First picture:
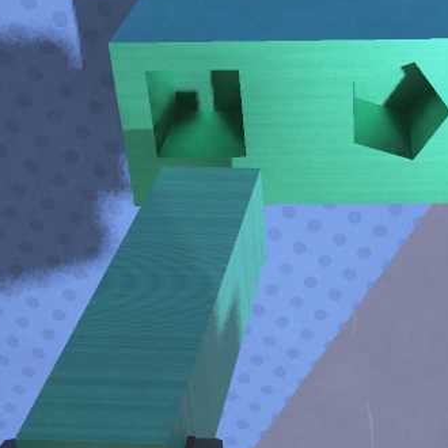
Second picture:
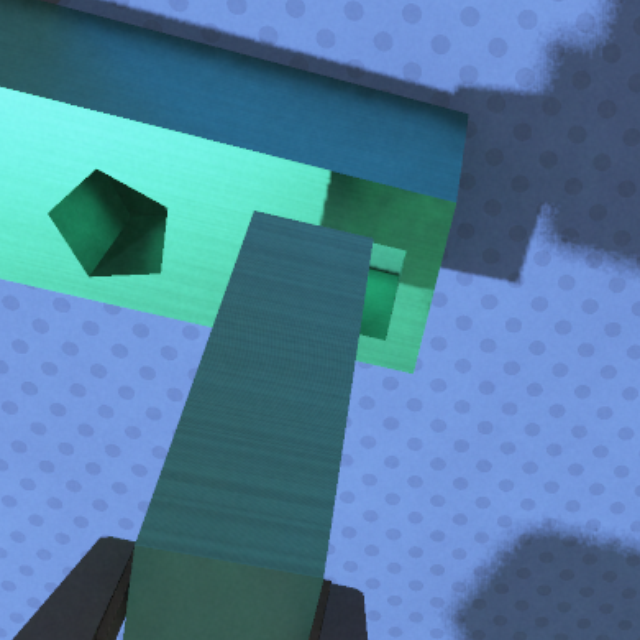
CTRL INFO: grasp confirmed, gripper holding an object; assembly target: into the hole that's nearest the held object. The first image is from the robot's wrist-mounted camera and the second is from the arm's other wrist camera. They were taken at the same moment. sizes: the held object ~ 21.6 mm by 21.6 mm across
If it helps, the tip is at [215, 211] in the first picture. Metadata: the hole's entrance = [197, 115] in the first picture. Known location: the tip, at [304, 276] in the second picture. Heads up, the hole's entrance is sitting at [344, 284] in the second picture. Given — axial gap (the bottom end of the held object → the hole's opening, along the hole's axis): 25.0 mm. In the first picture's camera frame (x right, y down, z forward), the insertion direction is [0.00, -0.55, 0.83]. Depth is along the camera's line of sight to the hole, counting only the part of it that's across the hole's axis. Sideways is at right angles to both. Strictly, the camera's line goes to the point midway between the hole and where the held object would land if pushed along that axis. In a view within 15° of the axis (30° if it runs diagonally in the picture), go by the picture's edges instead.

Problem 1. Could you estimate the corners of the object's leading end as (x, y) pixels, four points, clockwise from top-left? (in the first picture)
[162, 166], [260, 168], [266, 254], [173, 252]

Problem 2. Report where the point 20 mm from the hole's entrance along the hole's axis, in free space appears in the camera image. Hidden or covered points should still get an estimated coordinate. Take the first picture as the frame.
[183, 148]

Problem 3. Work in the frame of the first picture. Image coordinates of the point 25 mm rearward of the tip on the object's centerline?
[193, 267]

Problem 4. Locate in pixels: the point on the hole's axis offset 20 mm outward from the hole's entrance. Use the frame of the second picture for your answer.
[330, 331]

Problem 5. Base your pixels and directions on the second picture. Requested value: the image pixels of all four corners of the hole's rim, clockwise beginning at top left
[300, 225], [406, 251], [385, 340], [284, 317]

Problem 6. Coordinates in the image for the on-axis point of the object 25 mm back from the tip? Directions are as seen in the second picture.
[287, 345]

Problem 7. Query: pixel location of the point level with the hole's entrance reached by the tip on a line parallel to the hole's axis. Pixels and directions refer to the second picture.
[324, 221]

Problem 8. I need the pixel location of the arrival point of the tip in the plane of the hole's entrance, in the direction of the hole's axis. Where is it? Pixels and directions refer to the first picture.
[229, 165]

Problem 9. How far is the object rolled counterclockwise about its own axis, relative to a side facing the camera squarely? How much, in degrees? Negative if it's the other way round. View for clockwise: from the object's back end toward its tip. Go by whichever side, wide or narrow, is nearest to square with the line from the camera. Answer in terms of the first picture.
24

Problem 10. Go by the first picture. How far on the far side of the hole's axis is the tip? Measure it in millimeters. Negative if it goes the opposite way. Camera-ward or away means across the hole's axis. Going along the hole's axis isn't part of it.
9.5

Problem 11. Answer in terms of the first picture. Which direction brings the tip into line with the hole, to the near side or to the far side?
Near side

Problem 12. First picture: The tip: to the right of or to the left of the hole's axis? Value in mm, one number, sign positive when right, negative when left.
11.0

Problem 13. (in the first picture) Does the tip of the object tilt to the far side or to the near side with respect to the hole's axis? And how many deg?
1° to the near side

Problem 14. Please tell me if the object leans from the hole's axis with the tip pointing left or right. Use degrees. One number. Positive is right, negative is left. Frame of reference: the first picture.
3

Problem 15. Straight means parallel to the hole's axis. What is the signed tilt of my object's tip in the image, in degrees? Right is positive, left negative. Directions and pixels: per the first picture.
3°
